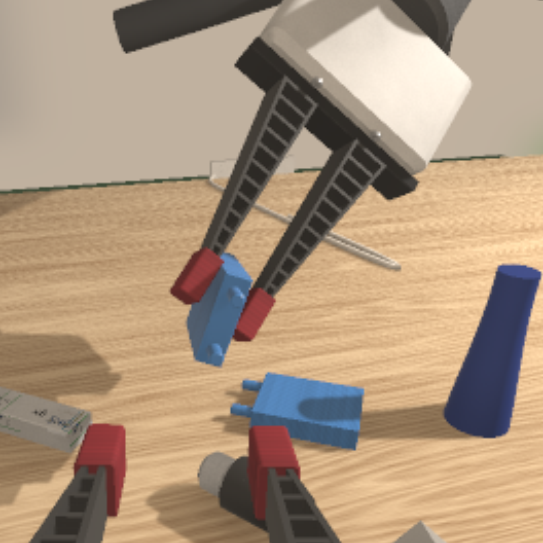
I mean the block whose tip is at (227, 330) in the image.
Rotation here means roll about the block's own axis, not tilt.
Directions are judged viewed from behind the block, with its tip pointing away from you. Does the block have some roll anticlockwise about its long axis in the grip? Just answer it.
No
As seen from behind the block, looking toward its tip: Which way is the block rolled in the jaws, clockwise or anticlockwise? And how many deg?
19.4° clockwise
